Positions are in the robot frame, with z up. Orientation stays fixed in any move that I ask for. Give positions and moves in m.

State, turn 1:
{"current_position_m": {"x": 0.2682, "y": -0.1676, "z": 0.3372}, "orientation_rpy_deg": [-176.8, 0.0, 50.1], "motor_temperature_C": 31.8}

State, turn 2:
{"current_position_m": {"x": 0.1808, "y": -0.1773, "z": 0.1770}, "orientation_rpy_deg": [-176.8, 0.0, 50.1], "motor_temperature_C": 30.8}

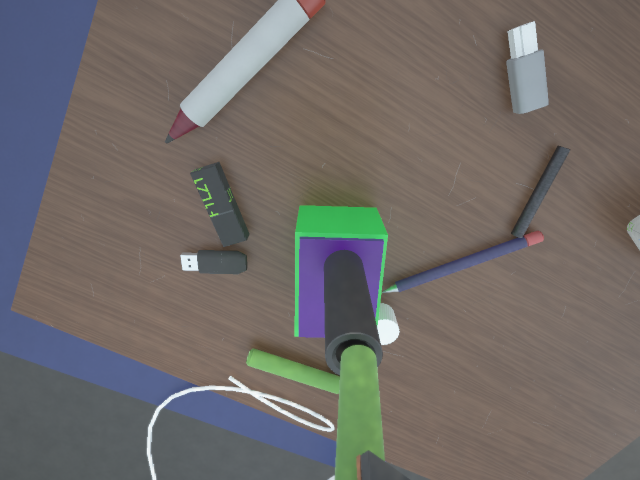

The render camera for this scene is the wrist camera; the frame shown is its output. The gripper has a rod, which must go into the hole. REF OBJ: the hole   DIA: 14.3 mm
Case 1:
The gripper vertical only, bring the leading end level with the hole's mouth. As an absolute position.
{"x": 0.1808, "y": -0.1773, "z": 0.1764}

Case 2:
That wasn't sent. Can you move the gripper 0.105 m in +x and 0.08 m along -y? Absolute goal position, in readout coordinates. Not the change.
{"x": 0.2858, "y": -0.2573, "z": 0.1770}
